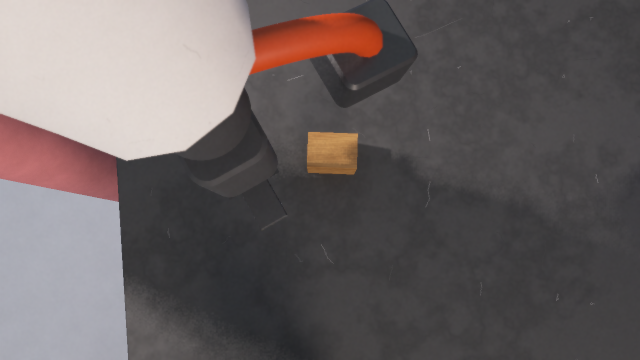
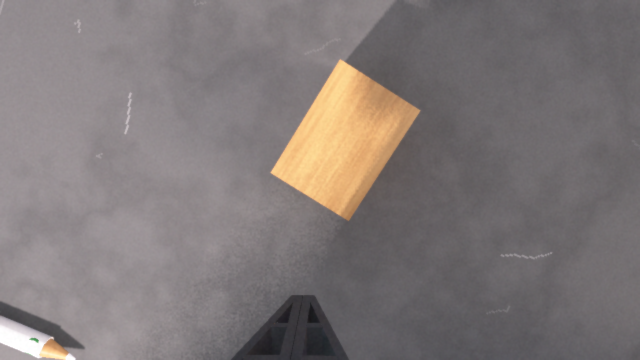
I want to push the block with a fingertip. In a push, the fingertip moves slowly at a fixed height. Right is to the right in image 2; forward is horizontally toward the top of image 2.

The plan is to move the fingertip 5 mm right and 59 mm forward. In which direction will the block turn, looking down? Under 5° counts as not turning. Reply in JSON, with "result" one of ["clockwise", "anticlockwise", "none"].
{"result": "clockwise"}

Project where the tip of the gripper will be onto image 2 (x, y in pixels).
[318, 142]

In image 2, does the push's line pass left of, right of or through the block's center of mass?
Left of it
